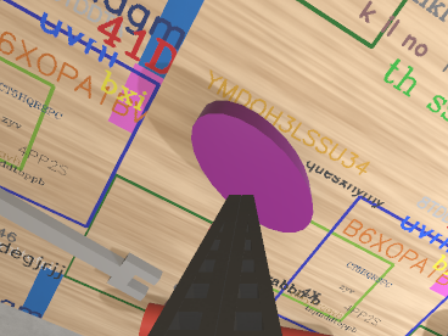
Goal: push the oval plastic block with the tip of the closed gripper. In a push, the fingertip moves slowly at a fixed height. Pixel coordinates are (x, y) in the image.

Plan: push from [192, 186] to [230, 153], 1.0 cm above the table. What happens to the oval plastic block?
It slides, and turns clockwise by about 20° (seen from above).
